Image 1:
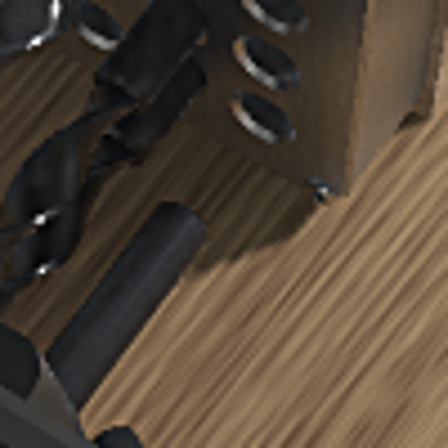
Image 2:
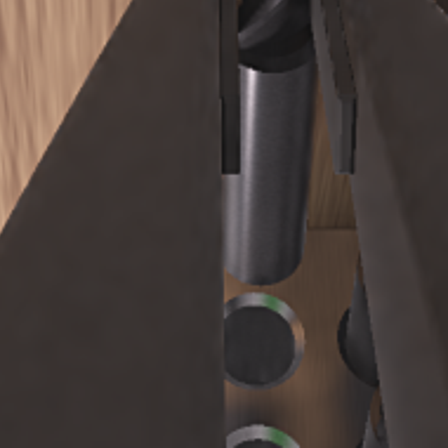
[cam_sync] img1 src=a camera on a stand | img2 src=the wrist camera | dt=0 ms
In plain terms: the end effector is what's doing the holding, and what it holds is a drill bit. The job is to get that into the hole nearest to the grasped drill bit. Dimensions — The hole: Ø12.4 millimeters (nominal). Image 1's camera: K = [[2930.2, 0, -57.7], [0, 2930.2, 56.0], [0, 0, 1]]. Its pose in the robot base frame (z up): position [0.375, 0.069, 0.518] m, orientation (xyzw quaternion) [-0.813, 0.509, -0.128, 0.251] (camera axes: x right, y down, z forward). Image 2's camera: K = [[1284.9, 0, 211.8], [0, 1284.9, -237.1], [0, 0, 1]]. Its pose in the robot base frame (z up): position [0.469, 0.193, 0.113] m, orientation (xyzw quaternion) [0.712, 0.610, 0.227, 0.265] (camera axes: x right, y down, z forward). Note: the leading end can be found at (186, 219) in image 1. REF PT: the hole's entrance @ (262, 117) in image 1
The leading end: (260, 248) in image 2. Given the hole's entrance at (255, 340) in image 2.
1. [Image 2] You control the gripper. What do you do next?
It's lined up and straight, so guide it straight in.
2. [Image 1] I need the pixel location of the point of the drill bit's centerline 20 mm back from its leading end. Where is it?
(129, 294)
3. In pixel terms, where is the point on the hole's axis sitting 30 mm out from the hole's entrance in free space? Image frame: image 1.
(179, 227)
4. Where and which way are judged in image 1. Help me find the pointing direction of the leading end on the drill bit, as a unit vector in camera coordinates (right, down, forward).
[0.58, -0.70, 0.42]
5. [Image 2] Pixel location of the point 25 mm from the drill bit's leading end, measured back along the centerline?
(265, 147)
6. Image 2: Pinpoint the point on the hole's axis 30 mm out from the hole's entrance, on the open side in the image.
(260, 239)
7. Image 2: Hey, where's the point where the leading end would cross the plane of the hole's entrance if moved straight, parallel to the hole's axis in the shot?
(255, 340)
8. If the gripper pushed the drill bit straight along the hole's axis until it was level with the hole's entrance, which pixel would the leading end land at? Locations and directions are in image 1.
(262, 117)
